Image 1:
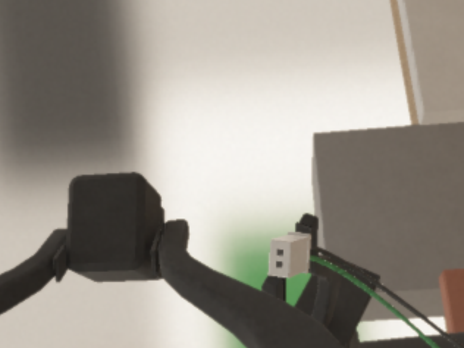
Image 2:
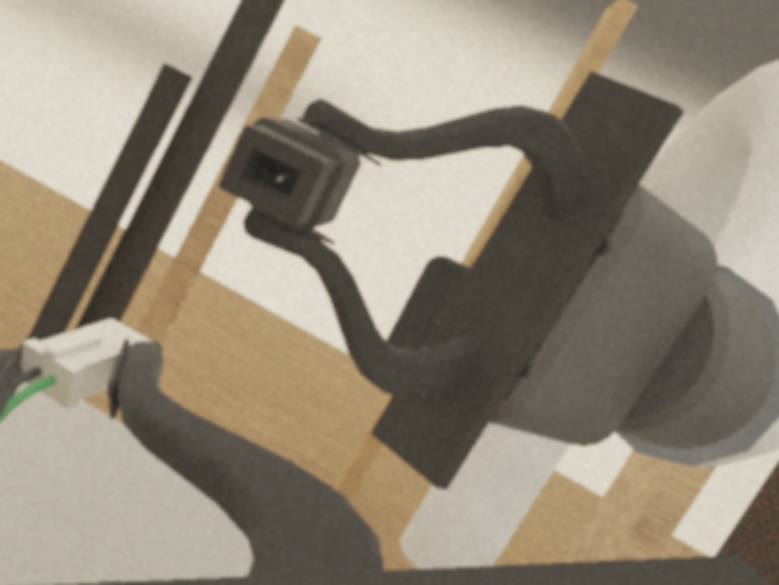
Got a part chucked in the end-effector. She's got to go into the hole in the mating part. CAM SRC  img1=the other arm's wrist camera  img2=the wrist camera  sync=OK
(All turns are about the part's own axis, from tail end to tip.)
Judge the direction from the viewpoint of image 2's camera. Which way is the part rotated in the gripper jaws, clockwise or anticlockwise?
Clockwise
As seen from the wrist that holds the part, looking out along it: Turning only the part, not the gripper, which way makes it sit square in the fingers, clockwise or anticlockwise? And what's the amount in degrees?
Anticlockwise, 16°
